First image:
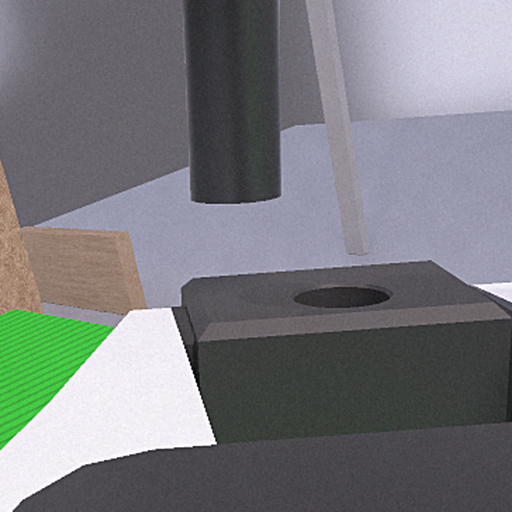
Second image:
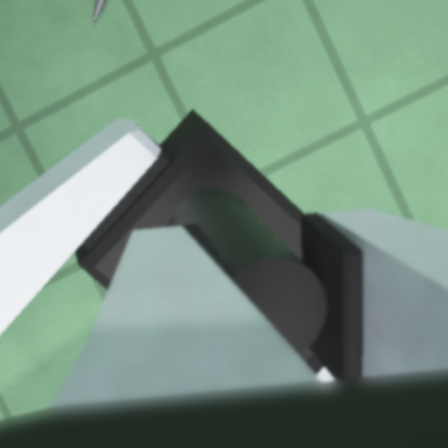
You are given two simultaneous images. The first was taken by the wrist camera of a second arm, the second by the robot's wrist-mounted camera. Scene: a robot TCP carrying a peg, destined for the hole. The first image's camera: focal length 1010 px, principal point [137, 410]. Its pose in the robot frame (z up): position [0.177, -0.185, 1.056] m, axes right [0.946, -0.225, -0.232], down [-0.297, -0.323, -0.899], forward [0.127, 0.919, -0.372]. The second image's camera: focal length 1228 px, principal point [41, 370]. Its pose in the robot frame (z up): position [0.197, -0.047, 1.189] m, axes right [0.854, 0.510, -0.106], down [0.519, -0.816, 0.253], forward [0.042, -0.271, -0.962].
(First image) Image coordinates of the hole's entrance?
[341, 294]
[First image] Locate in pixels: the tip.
[235, 196]
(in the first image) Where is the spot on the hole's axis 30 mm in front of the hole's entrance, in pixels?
[341, 32]
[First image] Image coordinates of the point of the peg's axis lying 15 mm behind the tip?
[232, 69]
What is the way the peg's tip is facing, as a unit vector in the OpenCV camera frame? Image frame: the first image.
[0.06, 0.94, 0.34]
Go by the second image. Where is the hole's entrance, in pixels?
[221, 300]
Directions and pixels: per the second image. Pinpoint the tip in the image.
[210, 231]
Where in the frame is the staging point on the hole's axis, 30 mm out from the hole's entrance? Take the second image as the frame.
[266, 372]
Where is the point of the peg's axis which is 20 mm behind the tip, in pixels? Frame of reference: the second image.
[241, 271]
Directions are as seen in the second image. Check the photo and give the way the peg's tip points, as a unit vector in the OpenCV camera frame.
[-0.05, -0.34, 0.94]
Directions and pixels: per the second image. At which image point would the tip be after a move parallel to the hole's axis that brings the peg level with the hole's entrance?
[196, 211]
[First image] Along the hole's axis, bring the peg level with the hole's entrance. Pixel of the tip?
[238, 289]
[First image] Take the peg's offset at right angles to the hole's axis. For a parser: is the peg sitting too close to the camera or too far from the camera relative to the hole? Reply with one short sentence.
It is too far from the camera.
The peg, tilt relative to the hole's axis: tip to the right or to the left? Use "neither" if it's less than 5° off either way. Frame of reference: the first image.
neither
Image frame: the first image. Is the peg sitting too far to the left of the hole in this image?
Yes
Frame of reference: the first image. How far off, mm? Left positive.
12.6 mm
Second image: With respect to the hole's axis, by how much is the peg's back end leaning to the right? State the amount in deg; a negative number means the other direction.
0
